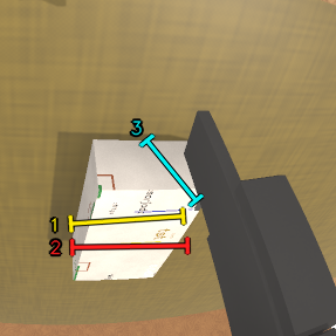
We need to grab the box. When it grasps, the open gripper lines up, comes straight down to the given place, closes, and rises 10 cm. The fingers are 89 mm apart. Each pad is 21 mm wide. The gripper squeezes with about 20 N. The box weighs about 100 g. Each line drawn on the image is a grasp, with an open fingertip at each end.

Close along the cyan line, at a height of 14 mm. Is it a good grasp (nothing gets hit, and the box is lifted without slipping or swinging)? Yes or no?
No
